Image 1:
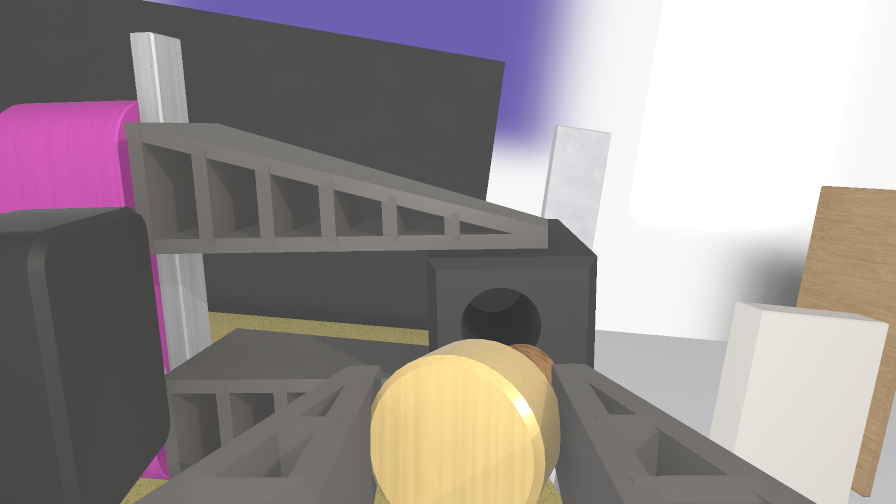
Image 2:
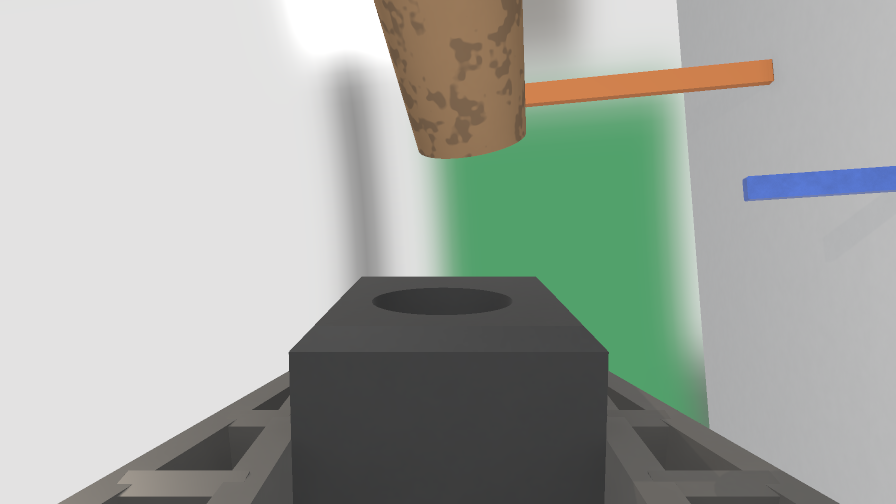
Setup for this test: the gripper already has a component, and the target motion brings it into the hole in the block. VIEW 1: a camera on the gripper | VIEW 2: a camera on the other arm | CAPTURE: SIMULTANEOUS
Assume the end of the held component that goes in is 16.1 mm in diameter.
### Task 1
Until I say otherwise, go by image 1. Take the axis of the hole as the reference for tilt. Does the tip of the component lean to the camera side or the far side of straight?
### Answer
It leans to the far side, by 14°.
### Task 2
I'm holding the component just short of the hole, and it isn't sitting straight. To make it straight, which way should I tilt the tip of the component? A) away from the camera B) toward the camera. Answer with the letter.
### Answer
B
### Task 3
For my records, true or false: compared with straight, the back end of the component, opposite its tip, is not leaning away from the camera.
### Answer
True
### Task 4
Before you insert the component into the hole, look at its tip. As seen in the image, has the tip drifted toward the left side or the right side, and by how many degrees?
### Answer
The right side, 17 degrees
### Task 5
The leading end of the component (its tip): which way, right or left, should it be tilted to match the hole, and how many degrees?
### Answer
Left, 17°
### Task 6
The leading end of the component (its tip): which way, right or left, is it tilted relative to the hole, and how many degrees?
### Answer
Right, 17°
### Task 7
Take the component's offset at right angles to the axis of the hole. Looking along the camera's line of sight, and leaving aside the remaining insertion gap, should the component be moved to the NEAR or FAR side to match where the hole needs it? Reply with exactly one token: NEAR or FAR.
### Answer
NEAR
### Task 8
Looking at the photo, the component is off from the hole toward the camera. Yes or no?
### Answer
No
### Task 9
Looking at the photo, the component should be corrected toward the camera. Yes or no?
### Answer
Yes
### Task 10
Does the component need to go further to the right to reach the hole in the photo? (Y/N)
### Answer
N
